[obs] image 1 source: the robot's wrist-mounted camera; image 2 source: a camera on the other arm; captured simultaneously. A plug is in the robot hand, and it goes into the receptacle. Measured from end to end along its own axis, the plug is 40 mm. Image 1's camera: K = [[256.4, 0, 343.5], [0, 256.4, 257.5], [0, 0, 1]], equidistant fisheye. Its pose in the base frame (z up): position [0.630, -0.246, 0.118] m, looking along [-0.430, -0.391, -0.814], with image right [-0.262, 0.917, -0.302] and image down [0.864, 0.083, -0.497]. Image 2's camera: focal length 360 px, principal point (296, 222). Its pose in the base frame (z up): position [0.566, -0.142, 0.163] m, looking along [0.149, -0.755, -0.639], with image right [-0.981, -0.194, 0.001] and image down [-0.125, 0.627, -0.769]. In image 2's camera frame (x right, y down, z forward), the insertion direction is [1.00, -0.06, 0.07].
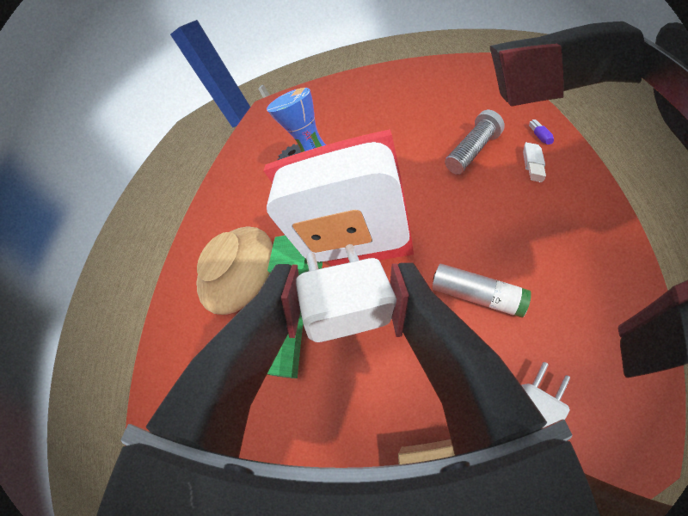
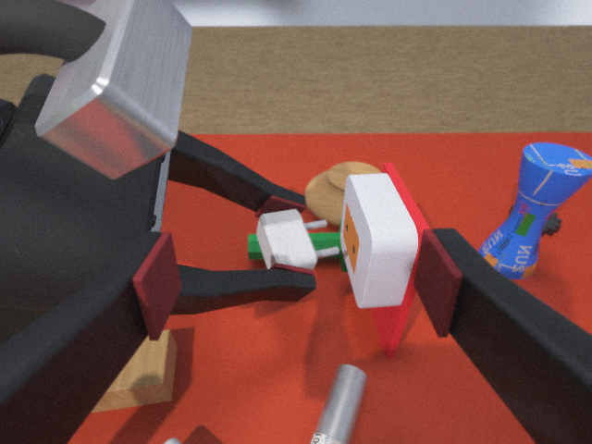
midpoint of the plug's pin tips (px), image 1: (329, 250)
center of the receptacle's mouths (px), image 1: (333, 233)
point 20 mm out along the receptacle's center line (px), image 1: (332, 268)
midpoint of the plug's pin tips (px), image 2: (331, 236)
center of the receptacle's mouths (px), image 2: (350, 238)
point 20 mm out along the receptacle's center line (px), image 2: (316, 240)
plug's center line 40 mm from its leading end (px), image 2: (266, 249)
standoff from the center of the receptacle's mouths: 10.9 mm
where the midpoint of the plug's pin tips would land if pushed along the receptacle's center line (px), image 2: (350, 235)
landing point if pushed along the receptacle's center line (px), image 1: (330, 232)
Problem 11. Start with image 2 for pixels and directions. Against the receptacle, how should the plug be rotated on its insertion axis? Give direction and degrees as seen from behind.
Anticlockwise 17°
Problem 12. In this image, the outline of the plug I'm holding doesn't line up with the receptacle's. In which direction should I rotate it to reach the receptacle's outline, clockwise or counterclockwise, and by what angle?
Counterclockwise, 17°.
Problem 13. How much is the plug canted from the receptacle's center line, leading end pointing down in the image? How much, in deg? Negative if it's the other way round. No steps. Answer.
-7
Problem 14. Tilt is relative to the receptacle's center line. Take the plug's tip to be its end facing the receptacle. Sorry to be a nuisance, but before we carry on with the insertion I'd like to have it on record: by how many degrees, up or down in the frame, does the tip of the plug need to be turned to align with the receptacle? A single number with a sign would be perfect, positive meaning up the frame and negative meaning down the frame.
-7°
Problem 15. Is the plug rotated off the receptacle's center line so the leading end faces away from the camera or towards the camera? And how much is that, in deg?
away, 16°
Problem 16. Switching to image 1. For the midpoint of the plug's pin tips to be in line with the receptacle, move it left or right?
right
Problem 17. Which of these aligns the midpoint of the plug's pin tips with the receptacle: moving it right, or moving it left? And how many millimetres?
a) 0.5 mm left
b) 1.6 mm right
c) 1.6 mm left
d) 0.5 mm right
b
